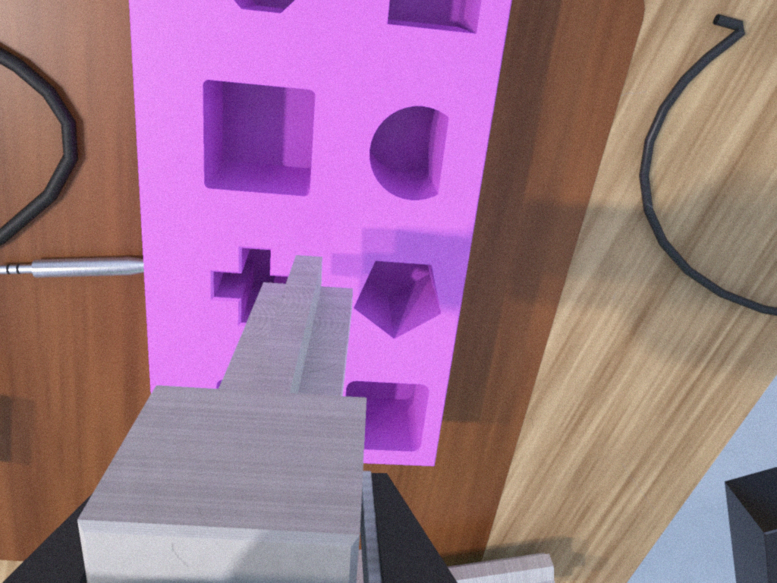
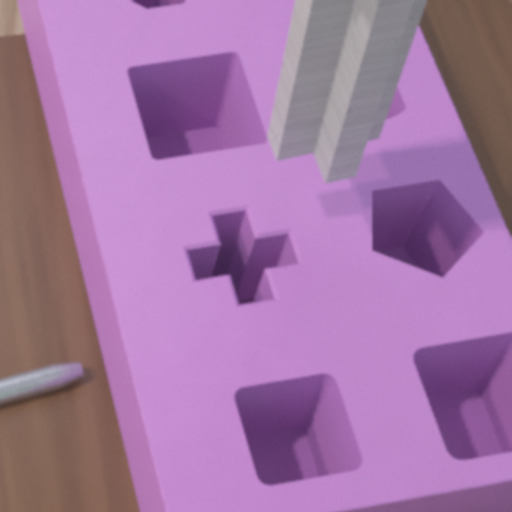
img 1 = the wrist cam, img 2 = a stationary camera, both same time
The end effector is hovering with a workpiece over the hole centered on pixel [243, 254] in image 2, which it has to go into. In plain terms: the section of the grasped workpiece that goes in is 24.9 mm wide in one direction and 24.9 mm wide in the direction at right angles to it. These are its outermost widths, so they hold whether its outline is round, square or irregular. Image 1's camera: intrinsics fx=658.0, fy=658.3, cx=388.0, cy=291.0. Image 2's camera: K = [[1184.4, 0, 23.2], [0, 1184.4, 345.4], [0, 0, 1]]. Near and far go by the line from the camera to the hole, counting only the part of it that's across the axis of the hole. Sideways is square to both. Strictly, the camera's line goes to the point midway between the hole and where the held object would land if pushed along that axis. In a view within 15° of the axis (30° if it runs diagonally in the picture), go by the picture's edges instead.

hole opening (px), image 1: [255, 288]
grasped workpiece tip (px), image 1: [308, 297]
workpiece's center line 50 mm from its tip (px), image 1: [282, 396]
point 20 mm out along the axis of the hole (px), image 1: [247, 316]
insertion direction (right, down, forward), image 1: [-0.06, -0.42, 0.90]
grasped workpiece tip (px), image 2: [323, 137]
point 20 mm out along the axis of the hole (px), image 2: [257, 211]
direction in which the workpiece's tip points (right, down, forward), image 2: [0.06, 0.44, 0.90]
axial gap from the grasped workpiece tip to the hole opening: 28.7 mm
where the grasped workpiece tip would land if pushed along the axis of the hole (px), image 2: [298, 205]
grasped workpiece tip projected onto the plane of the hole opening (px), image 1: [312, 258]
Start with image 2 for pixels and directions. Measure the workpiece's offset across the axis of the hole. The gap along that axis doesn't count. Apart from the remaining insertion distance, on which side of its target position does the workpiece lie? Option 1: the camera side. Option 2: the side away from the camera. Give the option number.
2
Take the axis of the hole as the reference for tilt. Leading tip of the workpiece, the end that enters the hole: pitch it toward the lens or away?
Toward the lens
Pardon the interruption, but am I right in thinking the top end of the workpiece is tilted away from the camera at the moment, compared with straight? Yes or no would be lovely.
No
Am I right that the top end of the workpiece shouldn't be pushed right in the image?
No
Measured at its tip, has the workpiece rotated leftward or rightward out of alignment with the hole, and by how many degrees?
Rightward, 3°
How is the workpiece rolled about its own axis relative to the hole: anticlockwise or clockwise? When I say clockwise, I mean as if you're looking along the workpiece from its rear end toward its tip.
anticlockwise
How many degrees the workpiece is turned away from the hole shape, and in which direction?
2° counterclockwise
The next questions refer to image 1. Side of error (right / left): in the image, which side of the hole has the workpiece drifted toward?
Right
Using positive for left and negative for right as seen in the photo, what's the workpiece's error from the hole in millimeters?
-15.9 mm
